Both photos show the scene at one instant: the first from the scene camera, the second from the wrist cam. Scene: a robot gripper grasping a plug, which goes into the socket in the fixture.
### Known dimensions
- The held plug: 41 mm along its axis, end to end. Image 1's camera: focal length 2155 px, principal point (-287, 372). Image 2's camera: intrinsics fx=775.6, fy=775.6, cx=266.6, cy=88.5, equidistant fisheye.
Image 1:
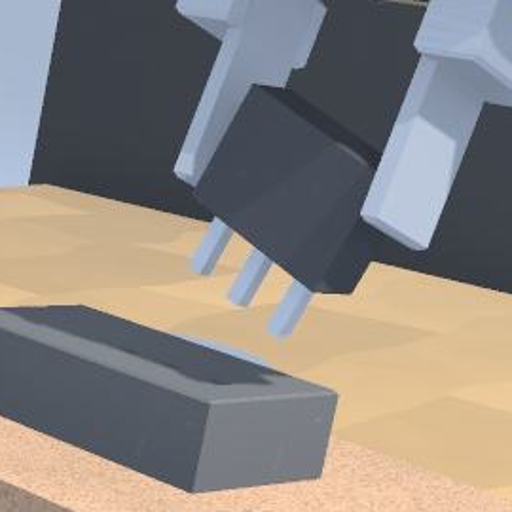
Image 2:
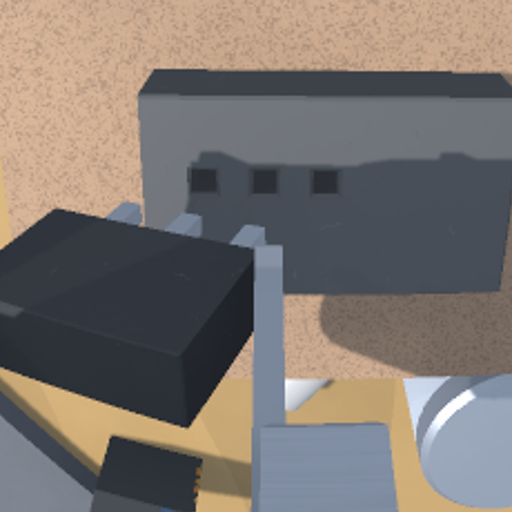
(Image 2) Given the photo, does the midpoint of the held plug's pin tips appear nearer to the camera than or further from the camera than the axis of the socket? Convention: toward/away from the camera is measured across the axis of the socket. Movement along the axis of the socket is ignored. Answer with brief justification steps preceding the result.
Image 2: leading end at (192, 223), socket at (264, 183)
Image 1: leading end at (236, 301), socket at (174, 365)
Let g be the gap along the axis, d the offset away from image 2's camera, and s the offset to the right in image 2
s ≈ -12.0 mm
In image 2 it looks 8.0 mm out along the axis: 0.4 g + 0.91 d + 0.09 s = 8.0
In image 1 it looks 15.4 mm out along the axis: 0.98 g + 0.14 d + 0.15 s = 15.4
Solving: g = 17.2 mm, d = 2.4 mm
Final answer: Further
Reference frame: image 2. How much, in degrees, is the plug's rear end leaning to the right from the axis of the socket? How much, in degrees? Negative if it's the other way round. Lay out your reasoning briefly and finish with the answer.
Leading end at (192, 223)
30 mm back along its center line: (104, 314)
If it were straight, that would be at (168, 315)
The difference has a component of 65.2 px to the left
At about 6.9 px/mm, that's 65.2 / 6.9 = 9.4 mm
Its rear end leans asin(9.4 / 30) = 18° that way, so its leading end points to the right
Final answer: -18
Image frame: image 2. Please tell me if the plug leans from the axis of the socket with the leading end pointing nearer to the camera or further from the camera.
Nearer
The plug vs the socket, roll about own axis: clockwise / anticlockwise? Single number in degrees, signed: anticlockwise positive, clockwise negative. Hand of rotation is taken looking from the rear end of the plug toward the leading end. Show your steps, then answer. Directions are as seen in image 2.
Across its leading end, its midline runs from (124, 209) to (265, 236)
Matched to the socket, that would run from (124, 209) to (265, 236)
So it's rolled about 0°
Final answer: 0
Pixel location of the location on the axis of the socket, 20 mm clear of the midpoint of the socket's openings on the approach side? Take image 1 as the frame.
(192, 274)
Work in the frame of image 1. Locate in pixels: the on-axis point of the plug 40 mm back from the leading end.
(331, 136)
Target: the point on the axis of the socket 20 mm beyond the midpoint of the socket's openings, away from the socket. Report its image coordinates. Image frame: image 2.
(261, 229)
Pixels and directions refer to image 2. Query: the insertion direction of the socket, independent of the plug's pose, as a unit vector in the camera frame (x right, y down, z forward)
[0.03, -0.28, 0.96]
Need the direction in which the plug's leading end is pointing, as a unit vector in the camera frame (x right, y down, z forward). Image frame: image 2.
[0.35, -0.31, 0.88]
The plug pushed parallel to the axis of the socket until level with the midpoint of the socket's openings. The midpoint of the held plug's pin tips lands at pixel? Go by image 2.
(202, 184)
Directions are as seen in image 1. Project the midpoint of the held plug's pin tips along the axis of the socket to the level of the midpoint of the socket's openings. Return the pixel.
(220, 380)
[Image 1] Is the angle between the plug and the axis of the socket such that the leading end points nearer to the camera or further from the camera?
Further
